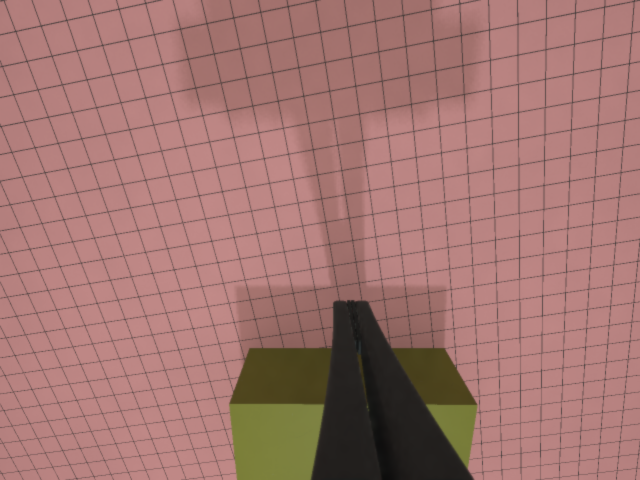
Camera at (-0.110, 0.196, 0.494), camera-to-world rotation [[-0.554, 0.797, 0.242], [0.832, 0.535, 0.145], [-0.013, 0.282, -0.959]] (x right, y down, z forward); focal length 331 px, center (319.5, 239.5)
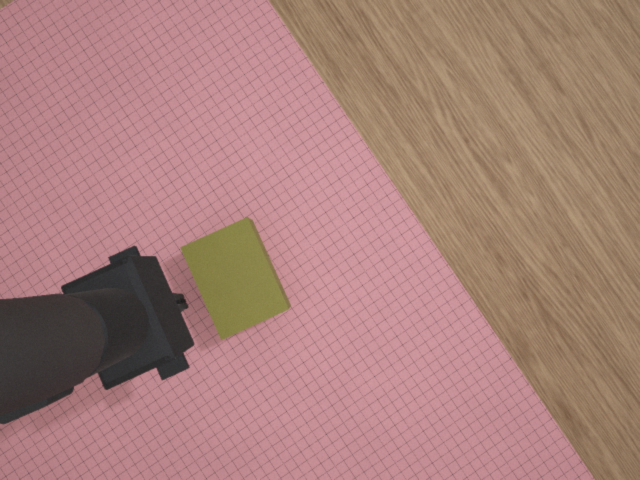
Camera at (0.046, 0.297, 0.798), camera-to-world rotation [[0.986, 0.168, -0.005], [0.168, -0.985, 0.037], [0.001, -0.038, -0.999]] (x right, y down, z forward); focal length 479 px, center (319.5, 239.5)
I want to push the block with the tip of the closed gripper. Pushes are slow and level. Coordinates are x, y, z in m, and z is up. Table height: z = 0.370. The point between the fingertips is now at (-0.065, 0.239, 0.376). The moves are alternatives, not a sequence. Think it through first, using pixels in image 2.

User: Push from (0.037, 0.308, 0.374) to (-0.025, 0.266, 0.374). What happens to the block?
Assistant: Center of mass: (237, 277)
Path: (311, 244) to (234, 279)
The line of the push goes through the center of mass.
That leaves almost no lever to turn it.
Answer: It slides along with almost no turn.

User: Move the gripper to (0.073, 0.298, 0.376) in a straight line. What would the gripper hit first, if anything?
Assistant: Path of the gripper's tip: (183, 301) to (349, 261)
Height above the table: 0.006 m to 0.006 m
After 0.018 m, a finger hits the block at (203, 299).
Answer: The block

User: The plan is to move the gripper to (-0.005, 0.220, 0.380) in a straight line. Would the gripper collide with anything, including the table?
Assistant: Path of the gripper's tip: (183, 301) to (246, 335)
Height above the table: 0.006 m to 0.010 m
After 0.028 m, a finger hits the block at (214, 323).
Answer: Yes

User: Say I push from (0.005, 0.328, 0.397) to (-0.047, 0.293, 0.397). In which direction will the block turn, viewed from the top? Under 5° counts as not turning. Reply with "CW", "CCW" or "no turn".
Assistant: Center of mass: (237, 277)
Path: (276, 212) to (208, 244)
Looking along the push, its line passes 0.035 m right of the center of mass.
Pushing on the right turns it counterclockwise.
Answer: CCW

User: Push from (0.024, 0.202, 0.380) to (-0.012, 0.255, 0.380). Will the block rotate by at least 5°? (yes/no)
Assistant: Center of mass: (237, 277)
Path: (275, 361) to (245, 294)
Looking along the push, its line passes 0.001 m left of the center of mass.
That leaves almost no lever to turn it.
Answer: no

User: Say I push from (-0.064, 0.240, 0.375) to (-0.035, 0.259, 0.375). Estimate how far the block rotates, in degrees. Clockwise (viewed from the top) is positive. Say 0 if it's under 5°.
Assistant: Center of mass: (237, 277)
Path: (185, 301) to (220, 284)
Looking along the push, its line passes 0.001 m left of the center of mass.
That leaves almost no lever to turn it.
Answer: 0

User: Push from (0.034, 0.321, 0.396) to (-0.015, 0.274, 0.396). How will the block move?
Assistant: Center of mass: (237, 277)
Path: (309, 227) to (243, 272)
The line of the push goes through the center of mass.
That leaves almost no lever to turn it.
Answer: It slides along with almost no turn.

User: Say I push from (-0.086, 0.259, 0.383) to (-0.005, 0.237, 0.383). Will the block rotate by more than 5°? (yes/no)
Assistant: Center of mass: (237, 277)
Path: (160, 276) to (249, 316)
Looking along the push, its line passes 0.027 m right of the center of mass.
Pushing on the right turns it counterclockwise.
Answer: yes
